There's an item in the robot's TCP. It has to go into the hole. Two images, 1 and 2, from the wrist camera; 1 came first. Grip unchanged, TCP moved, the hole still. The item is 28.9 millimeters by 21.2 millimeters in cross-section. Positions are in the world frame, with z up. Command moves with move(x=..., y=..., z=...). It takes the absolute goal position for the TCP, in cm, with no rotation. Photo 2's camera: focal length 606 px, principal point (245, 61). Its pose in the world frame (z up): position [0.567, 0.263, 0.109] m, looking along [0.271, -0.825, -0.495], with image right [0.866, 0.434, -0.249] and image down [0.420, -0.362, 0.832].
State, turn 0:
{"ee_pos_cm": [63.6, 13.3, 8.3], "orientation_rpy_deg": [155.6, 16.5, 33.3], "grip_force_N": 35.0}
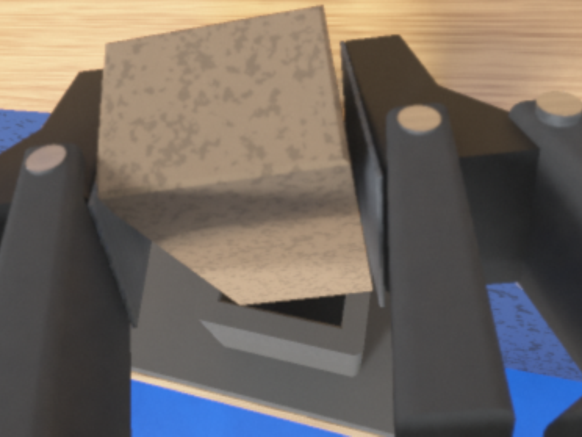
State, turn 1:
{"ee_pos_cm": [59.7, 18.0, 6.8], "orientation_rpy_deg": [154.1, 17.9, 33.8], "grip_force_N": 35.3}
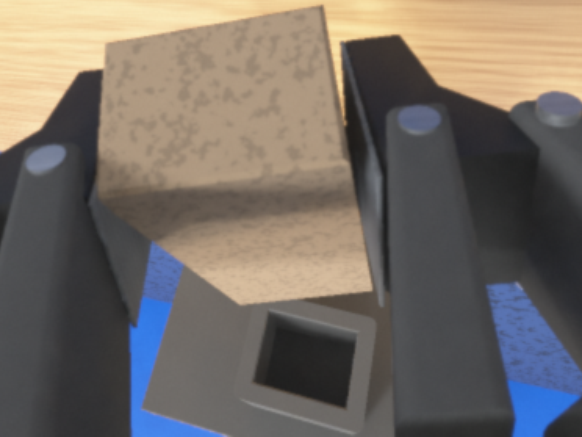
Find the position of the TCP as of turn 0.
[63.6, 13.3, 8.3]
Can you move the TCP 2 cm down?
move(x=59.7, y=18.0, z=4.8)
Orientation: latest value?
[154.1, 17.9, 33.8]
